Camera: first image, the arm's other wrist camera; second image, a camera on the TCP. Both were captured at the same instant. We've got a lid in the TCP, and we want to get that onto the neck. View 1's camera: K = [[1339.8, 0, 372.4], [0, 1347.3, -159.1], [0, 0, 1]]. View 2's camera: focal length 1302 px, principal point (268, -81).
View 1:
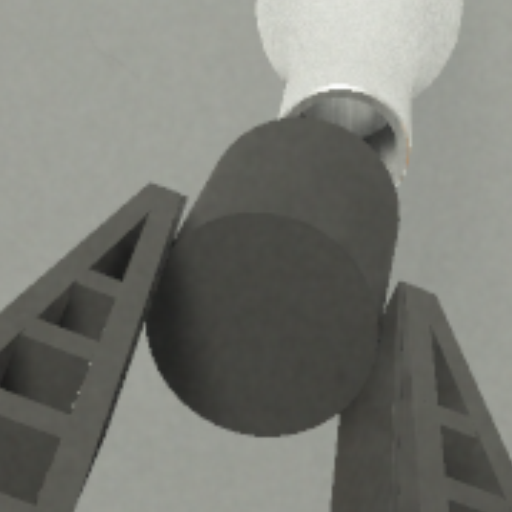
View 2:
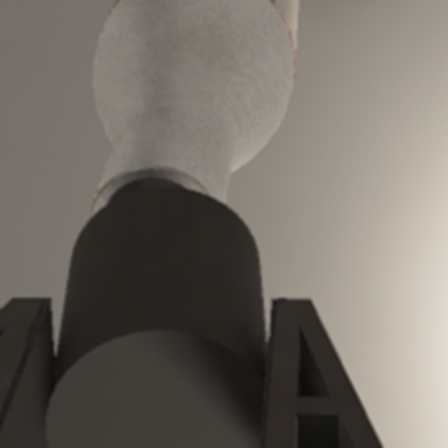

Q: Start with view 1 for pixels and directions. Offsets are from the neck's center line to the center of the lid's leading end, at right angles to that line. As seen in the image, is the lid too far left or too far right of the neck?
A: Too far left

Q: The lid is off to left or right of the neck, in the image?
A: Left

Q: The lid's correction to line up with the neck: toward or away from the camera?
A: Toward

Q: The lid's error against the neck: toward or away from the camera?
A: Away

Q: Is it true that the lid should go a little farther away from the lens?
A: No

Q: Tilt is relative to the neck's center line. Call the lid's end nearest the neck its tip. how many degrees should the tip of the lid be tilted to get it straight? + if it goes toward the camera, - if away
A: +4.9°

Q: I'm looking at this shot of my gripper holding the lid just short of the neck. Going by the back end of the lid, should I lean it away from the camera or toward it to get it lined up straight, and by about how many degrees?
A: Away from the camera, 4.9°

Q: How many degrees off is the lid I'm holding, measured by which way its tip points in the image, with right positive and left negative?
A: 4.3°
